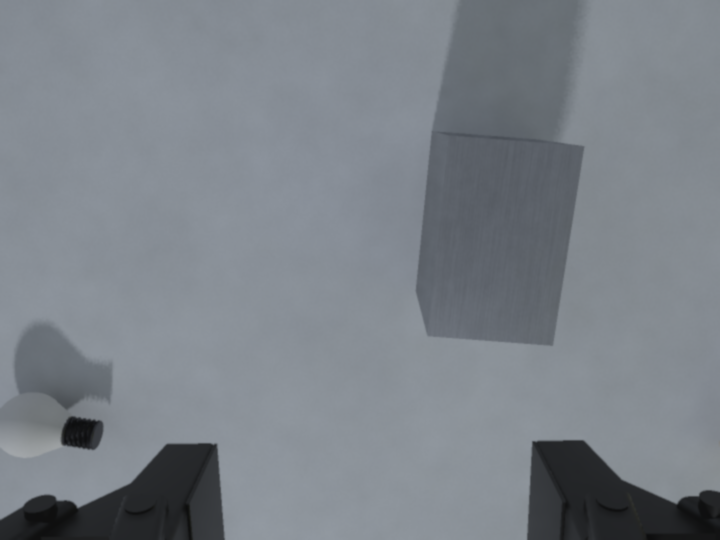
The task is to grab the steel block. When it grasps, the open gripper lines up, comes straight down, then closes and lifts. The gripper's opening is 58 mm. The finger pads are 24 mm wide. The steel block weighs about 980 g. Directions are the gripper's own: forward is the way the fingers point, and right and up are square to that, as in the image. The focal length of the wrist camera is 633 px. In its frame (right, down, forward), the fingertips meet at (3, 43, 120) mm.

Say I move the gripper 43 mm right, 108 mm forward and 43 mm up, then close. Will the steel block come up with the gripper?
Yes.
